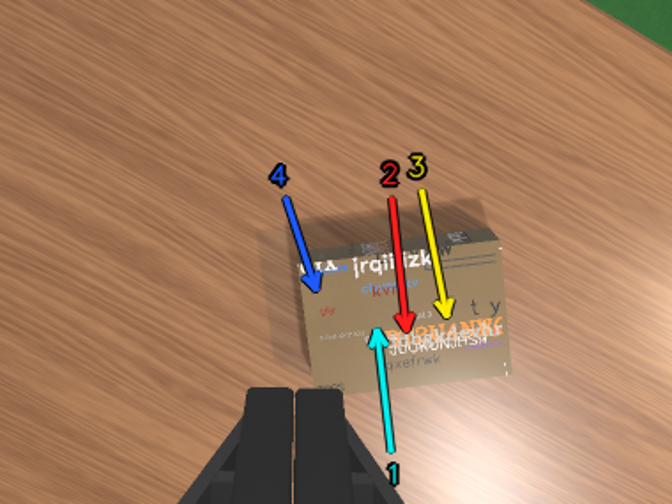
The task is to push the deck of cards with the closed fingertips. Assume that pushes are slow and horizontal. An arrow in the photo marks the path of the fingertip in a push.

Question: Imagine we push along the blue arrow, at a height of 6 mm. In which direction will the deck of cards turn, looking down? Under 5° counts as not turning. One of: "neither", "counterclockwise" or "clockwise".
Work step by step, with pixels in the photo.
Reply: The push goes from [286, 198] to [315, 289].
In the photo, it goes mostly down.
The center of mass is at [403, 312].
The push's line passes left of the center of mass.
Pushing down, left of the center of mass, turns it counterclockwise.
Answer: counterclockwise
